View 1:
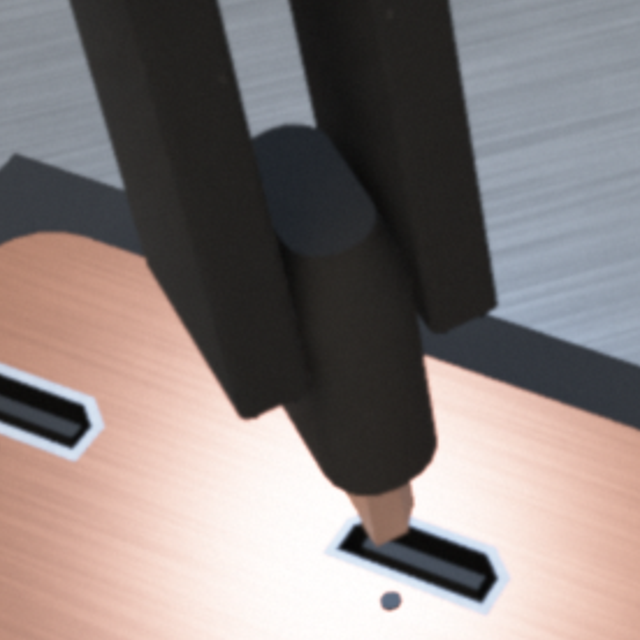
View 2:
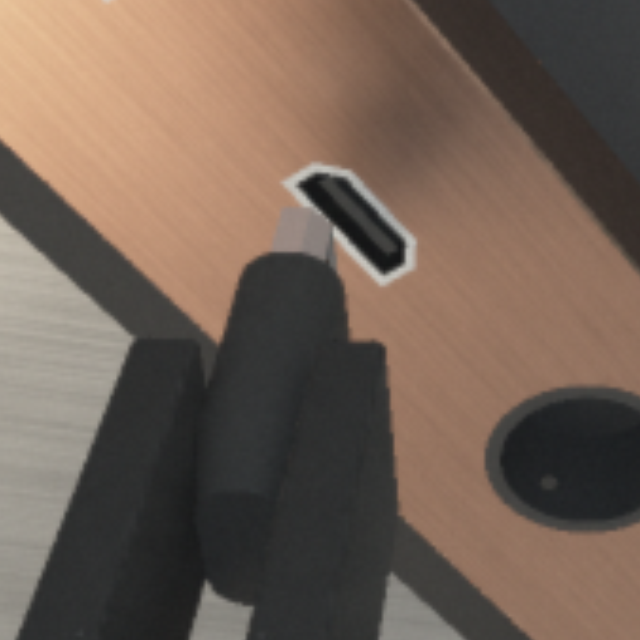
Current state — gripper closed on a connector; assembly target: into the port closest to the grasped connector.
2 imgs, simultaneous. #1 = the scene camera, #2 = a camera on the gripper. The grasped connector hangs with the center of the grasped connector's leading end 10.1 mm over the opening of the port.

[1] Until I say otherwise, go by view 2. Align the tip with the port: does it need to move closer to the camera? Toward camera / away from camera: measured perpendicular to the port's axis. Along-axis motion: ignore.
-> no

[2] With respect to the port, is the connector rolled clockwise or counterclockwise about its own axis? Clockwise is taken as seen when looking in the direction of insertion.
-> clockwise

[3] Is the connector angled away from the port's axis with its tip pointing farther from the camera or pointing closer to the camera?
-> closer

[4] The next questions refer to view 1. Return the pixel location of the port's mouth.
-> (422, 555)

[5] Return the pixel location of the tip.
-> (365, 475)

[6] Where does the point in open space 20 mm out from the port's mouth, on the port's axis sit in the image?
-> (397, 404)

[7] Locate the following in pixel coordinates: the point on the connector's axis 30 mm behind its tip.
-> (315, 237)

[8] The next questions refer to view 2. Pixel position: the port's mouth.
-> (357, 220)

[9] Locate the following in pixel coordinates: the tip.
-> (314, 262)

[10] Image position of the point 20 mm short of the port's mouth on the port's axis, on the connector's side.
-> (333, 349)

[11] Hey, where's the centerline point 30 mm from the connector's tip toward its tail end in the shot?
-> (257, 498)

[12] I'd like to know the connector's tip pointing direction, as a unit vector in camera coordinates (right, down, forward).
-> [0.01, -0.59, 0.81]

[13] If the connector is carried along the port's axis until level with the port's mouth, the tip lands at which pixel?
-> (327, 200)

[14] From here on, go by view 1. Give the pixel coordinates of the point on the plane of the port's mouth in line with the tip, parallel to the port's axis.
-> (379, 550)
